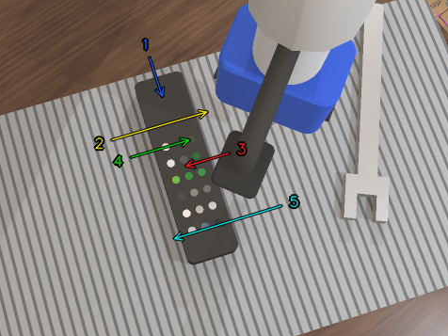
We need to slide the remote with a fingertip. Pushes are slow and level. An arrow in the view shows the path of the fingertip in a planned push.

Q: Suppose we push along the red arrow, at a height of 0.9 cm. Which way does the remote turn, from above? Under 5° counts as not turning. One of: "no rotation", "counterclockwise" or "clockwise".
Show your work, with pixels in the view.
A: The push goes from [229, 153] to [186, 166].
In the view, it goes mostly left.
The center of mass is at [184, 166].
The push's line passes through the center of mass.
Pushing left, through the center of mass, slides it with almost no turn.
Answer: no rotation
